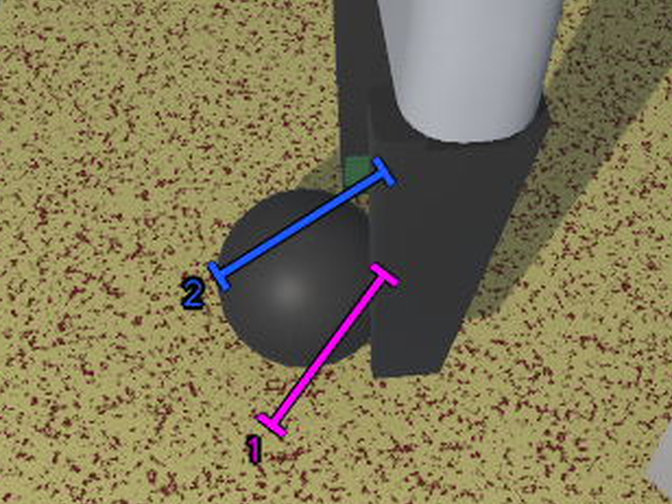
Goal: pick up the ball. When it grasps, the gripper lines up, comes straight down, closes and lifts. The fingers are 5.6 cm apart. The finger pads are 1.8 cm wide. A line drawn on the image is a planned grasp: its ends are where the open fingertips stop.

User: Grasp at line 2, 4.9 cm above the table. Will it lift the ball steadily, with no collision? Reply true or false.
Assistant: false
